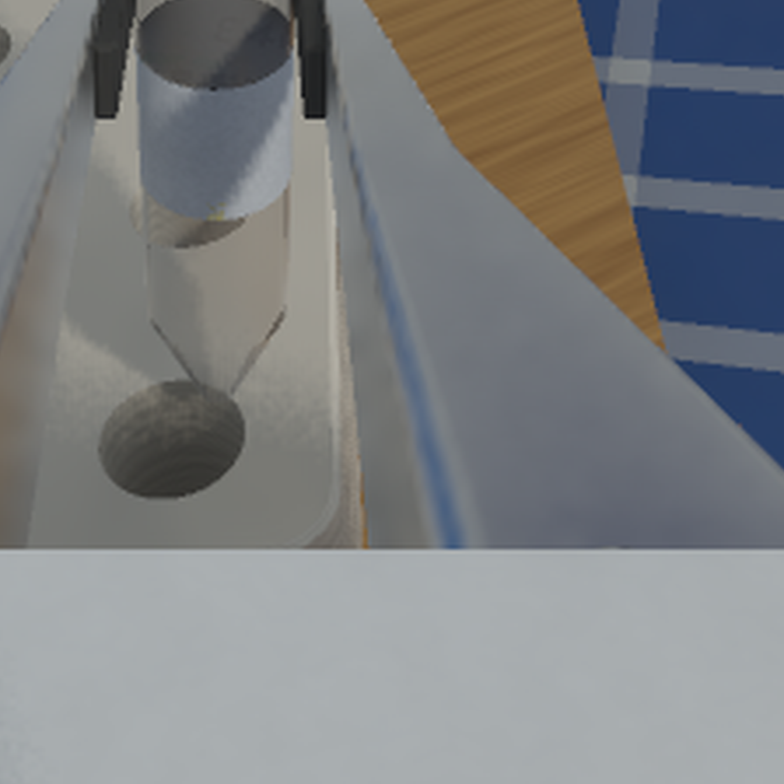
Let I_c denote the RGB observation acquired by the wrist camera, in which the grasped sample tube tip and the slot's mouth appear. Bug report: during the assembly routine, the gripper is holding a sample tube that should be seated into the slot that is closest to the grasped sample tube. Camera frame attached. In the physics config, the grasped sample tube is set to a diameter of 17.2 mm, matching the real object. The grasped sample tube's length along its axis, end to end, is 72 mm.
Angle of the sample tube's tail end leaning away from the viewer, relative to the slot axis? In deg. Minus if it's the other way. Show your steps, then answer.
Tip at (217, 389)
50 mm back along its center line: (214, 70)
If it were straight, that would be at (159, 61)
The difference has a component of 16.7 px toward the viewer
At about 5.4 px/mm, that's 16.7 / 5.4 = 3.1 mm
Its tail end leans asin(3.1 / 50) = 4° that way, so its tip points away from the viewer
Final answer: -4
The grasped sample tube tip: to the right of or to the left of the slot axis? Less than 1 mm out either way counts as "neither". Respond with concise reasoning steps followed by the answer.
Tip at (217, 389), slot at (172, 437)
Gap along the axis ≈ 5.9 mm
Pushed straight in, it lands at (223, 423)
Its miss has a component of 53.4 px to the right
Scale that way ≈ 8.04 px/mm
Offset = 53.4 / 8.04 = 6.6 mm
Final answer: Right
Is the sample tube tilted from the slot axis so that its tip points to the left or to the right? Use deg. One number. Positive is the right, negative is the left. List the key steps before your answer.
Tip at (217, 389)
50 mm back along its center line: (214, 70)
If it were straight, that would be at (159, 61)
The difference has a component of 52.1 px to the right
At about 9.08 px/mm, that's 52.1 / 9.08 = 5.7 mm
Its tail end leans asin(5.7 / 50) = 7° that way, so its tip points to the left
Final answer: -7
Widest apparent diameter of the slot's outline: 149 px
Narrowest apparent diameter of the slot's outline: 115 px
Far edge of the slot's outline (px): (162, 382)
